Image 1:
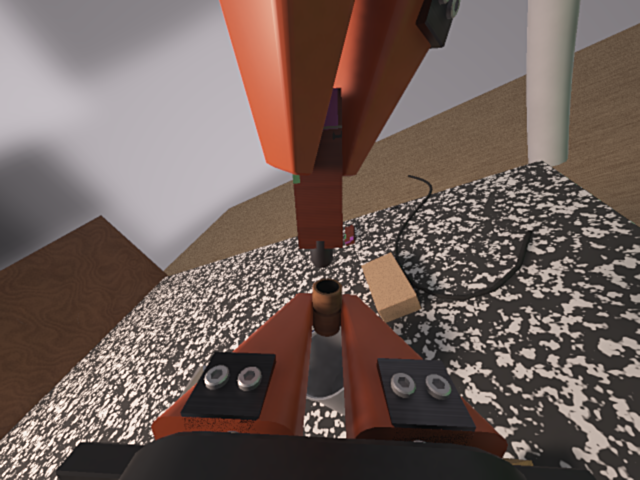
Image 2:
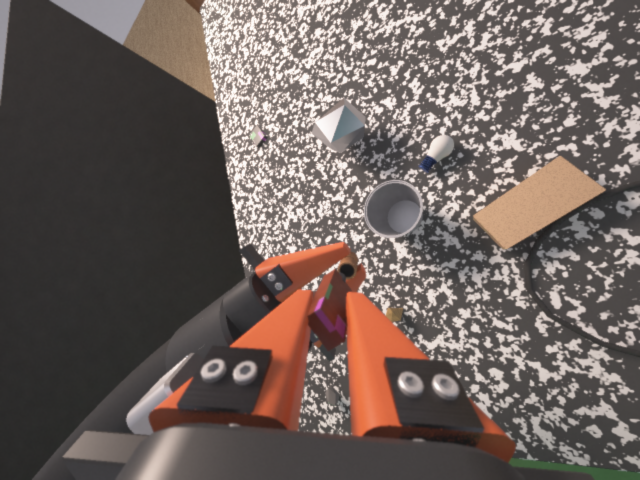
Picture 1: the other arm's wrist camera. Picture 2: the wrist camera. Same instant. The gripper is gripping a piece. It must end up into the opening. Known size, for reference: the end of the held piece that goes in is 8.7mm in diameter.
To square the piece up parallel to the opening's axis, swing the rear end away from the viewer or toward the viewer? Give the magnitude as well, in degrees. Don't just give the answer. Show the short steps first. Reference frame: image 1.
If it were straight, the piece would be seen about 59° from end-on
It's seen about 63° from end-on
Its rear end leans 63 - 59 = 4° away from the viewer, so its tip points toward the viewer
Final answer: 4° toward
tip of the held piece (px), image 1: (322, 264)
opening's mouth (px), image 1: (327, 286)
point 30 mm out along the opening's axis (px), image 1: (328, 219)
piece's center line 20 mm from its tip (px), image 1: (319, 214)
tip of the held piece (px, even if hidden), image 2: (339, 277)
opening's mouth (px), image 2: (347, 270)
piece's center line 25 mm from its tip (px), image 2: (334, 294)
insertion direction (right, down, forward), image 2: [0.20, -0.26, 0.94]
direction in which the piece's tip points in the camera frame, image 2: [0.18, -0.19, 0.97]
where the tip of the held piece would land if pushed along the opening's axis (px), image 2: (341, 270)
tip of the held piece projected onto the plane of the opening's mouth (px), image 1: (321, 290)
